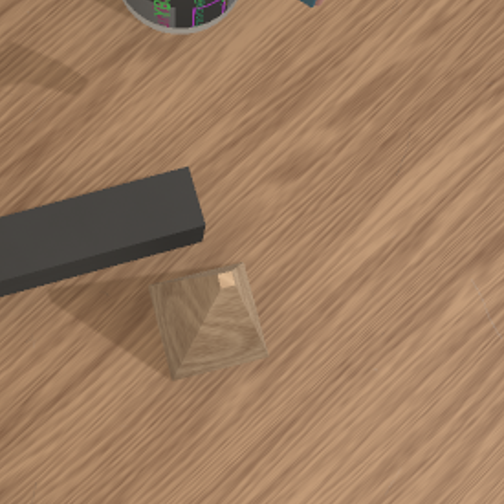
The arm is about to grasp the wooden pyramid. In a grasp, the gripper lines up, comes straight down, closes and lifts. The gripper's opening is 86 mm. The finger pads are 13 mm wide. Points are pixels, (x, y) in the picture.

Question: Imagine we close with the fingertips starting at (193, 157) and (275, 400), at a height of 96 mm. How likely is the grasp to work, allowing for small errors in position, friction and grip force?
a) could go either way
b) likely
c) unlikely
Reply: a
